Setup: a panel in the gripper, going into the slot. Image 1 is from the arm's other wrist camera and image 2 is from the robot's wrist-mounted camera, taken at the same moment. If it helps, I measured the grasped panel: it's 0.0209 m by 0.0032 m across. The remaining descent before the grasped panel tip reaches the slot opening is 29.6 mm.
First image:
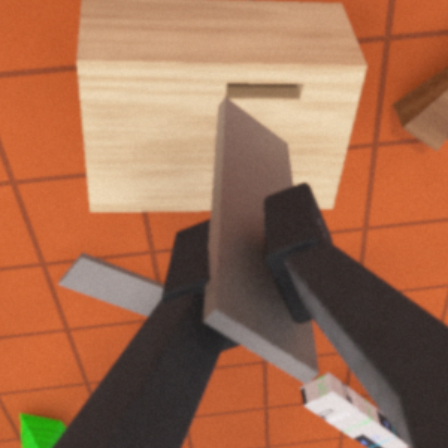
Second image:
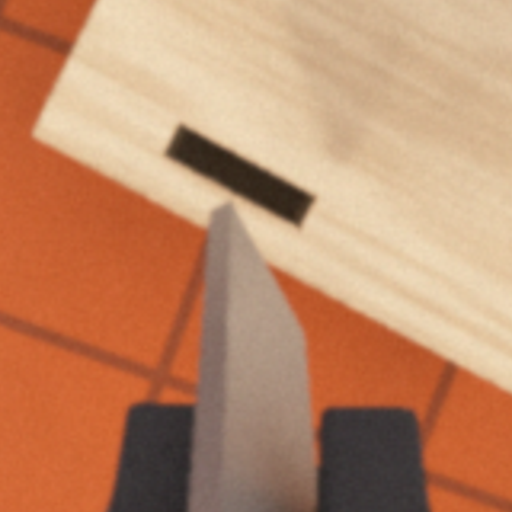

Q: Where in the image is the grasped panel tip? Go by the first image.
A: [253, 124]
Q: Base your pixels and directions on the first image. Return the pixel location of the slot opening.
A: [264, 91]
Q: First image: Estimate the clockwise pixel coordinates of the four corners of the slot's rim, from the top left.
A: [226, 83], [303, 84], [300, 99], [225, 98]
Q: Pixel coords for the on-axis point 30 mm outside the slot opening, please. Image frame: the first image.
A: [278, 154]
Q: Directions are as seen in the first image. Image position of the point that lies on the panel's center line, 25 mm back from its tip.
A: [255, 165]
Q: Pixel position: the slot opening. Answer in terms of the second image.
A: [239, 175]
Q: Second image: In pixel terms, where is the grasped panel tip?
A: [257, 272]
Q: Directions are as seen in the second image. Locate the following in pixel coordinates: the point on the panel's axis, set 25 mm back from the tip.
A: [259, 344]
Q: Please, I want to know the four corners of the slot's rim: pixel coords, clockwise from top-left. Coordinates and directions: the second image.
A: [179, 121], [316, 196], [299, 228], [162, 155]
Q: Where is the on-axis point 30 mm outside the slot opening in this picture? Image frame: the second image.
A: [239, 176]
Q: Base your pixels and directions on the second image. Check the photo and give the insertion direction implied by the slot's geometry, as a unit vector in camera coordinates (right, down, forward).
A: [0.01, -0.19, 0.98]
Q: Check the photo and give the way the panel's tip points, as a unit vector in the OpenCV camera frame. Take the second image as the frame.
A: [0.01, -0.46, 0.89]
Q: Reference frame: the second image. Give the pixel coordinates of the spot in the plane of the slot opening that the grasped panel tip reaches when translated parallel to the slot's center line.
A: [255, 260]
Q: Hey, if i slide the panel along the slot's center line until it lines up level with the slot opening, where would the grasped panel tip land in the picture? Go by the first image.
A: [241, 62]
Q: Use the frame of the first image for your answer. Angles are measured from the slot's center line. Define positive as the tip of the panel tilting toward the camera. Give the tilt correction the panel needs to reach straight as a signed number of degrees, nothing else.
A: 16
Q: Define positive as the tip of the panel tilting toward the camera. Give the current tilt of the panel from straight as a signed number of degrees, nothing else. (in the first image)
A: -16
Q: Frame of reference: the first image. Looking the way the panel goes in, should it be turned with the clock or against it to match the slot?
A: Against it
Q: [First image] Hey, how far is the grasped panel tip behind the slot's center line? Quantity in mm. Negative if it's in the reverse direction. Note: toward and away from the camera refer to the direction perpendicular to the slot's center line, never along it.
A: -12
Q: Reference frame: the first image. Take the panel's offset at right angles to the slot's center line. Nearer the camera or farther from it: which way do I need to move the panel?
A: Farther from it.
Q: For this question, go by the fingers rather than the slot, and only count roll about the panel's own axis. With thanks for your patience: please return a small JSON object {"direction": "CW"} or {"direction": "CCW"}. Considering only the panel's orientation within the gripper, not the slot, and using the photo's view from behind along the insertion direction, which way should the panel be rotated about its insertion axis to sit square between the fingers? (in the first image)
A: {"direction": "CW"}
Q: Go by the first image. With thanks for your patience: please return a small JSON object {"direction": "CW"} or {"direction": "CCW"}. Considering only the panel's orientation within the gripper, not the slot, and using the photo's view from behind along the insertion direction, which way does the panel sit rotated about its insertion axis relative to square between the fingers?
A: {"direction": "CCW"}
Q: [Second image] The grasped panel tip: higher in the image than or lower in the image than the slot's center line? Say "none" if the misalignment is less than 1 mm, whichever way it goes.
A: Lower
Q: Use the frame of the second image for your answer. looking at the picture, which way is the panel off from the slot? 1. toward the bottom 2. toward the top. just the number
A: 1
